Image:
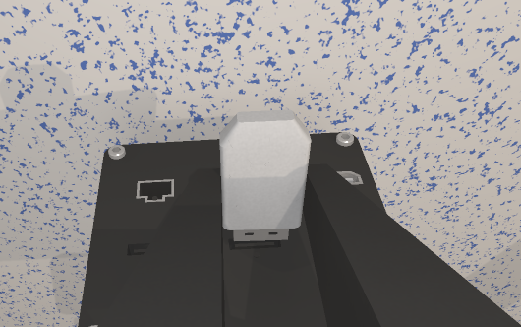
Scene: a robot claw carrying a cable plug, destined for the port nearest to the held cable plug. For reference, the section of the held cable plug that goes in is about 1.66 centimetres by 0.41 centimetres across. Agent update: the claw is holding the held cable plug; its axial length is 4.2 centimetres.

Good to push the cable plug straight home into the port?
No. Swing the cable plug's back end 6° towards the camera, pivoting on its tip. Roll it 3° counterclockwise, as seen from its back end. Shift the cable plug 1.6 mm left and 4.7 mm away from the camera. Then slide it straight in.
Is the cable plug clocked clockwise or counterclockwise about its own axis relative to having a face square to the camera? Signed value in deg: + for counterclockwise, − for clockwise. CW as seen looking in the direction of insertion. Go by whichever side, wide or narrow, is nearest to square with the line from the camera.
+6
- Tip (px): [260, 236]
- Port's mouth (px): [254, 243]
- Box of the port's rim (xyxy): [228, 236, 281, 250]
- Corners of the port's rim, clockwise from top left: [228, 239], [279, 236], [281, 247], [229, 250]
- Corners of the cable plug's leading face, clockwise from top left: [233, 232], [286, 231], [287, 240], [233, 242]
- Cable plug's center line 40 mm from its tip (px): [265, 122]
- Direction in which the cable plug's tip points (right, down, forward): [0.06, 0.71, 0.70]
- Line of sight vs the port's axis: 39°
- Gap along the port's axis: 9.3 mm
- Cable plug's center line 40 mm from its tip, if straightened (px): [269, 132]
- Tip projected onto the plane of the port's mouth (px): [258, 254]
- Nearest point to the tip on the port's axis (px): [256, 224]
